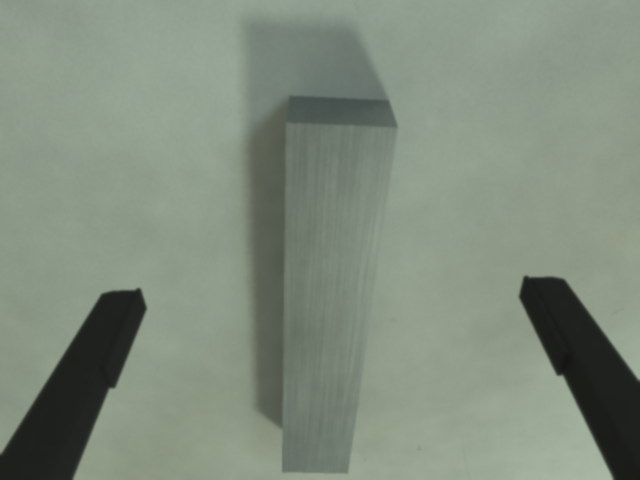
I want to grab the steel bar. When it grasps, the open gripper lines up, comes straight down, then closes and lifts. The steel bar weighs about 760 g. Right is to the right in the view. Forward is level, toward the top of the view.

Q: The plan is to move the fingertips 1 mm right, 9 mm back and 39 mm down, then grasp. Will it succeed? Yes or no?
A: No

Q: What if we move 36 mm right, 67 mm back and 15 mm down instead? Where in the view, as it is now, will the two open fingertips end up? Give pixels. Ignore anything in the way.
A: [318, 430] and [572, 423]
